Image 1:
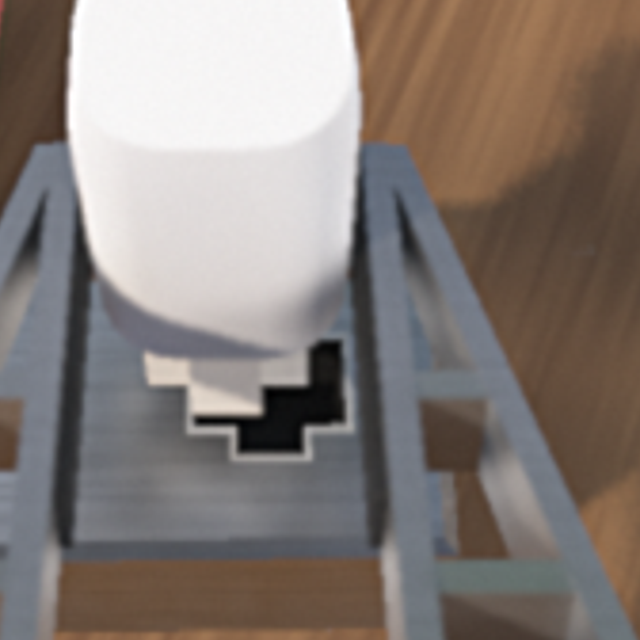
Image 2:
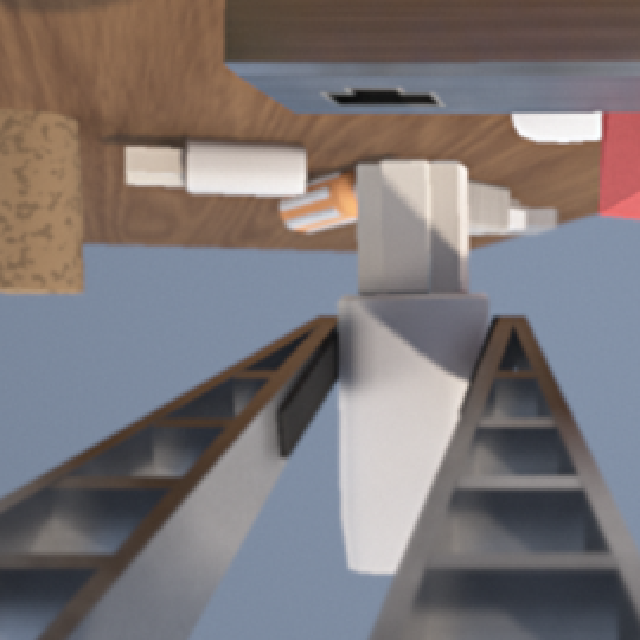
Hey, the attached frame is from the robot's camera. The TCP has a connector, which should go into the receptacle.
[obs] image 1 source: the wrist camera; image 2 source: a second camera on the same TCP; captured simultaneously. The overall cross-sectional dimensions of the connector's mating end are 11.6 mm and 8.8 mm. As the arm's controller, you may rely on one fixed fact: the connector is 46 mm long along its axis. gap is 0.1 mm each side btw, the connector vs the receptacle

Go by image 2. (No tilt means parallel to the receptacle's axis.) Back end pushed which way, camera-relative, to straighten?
Toward the camera.
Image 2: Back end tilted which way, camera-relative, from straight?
Away from the camera.
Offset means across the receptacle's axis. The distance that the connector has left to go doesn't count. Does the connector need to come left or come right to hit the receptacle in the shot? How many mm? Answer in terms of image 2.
Left, 3.3 mm
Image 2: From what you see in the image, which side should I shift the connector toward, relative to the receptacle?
The left
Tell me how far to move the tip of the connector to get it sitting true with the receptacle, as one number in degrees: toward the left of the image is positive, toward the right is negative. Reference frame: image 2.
-2°
